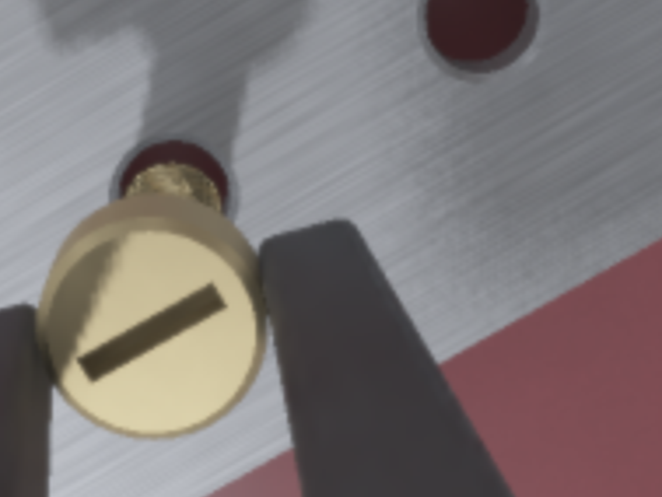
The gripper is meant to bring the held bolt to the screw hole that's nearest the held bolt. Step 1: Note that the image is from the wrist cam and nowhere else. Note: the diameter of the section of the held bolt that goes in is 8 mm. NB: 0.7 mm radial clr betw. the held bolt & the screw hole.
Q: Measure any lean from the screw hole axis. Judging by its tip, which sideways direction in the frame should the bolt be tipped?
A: Left
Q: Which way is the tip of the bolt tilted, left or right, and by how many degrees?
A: Right, 2 degrees
